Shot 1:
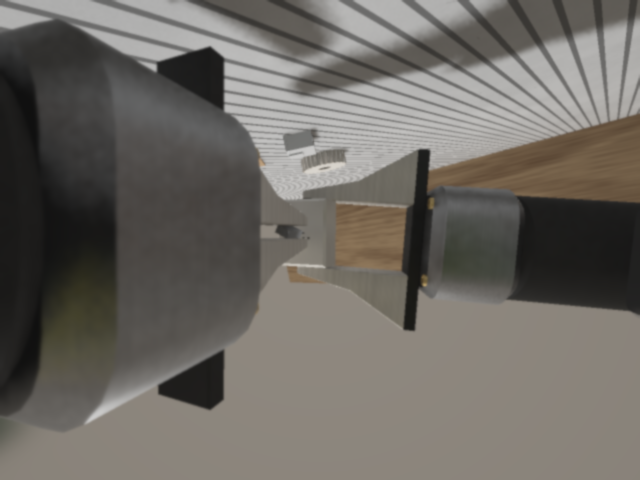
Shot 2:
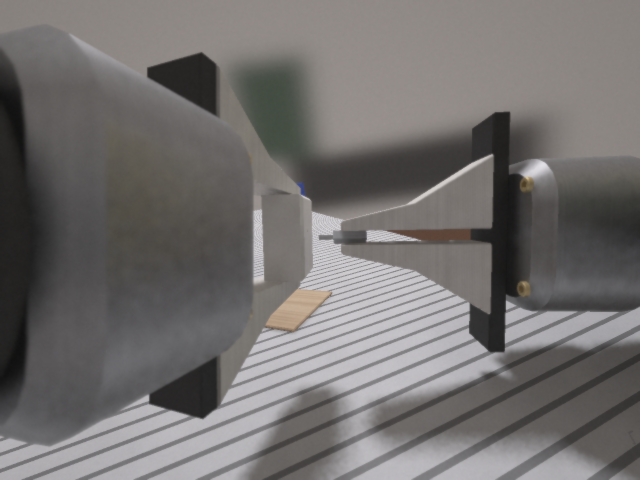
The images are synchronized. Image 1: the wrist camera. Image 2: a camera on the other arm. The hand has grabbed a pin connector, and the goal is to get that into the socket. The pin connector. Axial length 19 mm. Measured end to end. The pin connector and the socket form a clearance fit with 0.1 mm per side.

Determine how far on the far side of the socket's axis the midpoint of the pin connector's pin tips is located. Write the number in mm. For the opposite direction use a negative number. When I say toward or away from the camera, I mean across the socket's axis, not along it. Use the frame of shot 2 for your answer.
0.3
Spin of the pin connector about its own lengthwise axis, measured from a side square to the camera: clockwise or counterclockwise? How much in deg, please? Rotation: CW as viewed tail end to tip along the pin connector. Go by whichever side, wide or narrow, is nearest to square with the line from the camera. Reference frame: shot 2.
Hard to tell from this view: somewhere between 56 degrees clockwise and 3 degrees counterclockwise. A closer look or another angle would help.
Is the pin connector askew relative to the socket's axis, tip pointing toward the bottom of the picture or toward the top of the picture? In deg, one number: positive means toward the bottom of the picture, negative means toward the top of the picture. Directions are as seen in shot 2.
0
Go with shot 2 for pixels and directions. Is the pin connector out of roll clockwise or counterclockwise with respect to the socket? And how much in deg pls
Hard to tell from this view: somewhere between 51 degrees clockwise and 13 degrees clockwise. I'd look again from closer, or from another side.
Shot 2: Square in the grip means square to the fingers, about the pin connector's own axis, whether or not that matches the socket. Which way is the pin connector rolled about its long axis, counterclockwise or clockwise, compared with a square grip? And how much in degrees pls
Can't tell exactly from this view: somewhere between 56 degrees clockwise and 18 degrees clockwise. I'd look again from closer, or from another side.
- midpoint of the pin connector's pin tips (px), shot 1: x=301, y=231
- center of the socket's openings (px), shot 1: x=305, y=238
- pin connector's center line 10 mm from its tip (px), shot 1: x=292, y=231
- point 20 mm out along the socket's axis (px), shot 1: x=286, y=238
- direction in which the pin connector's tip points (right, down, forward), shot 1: [0.36, -0.02, 0.93]
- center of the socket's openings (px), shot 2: x=307, y=230
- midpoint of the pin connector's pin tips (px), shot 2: x=318, y=237
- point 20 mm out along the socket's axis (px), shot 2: x=356, y=229
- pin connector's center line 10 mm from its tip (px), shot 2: x=343, y=237
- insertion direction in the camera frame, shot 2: [-0.99, 0.01, 0.10]
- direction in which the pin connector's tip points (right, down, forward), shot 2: [-0.99, 0.01, 0.10]
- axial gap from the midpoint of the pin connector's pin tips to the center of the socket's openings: 4.7 mm
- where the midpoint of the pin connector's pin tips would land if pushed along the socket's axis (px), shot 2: x=307, y=237
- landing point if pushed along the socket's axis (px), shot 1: x=305, y=231
